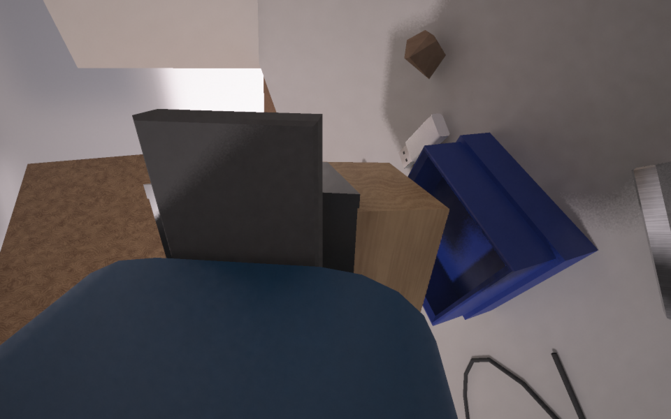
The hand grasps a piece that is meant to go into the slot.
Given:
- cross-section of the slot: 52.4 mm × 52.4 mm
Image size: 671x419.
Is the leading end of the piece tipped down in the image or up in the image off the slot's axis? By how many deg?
Down, 8.5 degrees

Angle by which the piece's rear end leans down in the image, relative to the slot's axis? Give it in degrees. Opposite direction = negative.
-8.5

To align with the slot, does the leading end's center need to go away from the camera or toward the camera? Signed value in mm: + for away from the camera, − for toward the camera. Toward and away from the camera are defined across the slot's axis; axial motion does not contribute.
-2.9

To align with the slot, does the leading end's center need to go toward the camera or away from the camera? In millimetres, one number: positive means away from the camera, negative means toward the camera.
-2.9

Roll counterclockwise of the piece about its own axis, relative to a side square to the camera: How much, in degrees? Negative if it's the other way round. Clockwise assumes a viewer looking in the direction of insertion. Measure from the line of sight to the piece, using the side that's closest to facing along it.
-32.3

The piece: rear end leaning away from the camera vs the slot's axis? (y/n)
Yes

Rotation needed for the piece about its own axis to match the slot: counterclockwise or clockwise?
Clockwise

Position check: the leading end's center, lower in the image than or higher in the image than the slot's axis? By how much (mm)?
Higher, 4.9 mm
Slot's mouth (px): (428, 241)
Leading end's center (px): (403, 235)
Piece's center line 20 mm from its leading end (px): (360, 237)
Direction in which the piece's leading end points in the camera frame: [0.97, -0.03, 0.25]
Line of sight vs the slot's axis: 54.6 degrees
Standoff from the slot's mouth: 9.6 mm
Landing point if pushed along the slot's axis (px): (421, 231)
